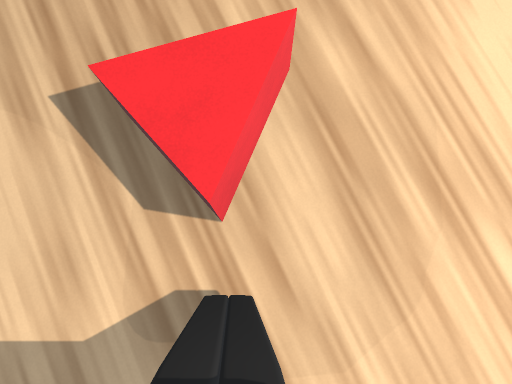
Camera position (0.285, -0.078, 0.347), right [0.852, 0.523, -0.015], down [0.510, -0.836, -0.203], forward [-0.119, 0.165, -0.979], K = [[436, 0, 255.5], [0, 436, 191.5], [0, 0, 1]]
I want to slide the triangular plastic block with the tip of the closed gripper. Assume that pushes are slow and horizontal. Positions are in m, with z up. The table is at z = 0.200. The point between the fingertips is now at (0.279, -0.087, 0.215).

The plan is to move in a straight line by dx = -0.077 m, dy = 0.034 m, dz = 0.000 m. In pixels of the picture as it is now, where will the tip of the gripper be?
(85, 81)

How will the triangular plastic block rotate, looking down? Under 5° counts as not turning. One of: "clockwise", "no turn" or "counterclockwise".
no turn
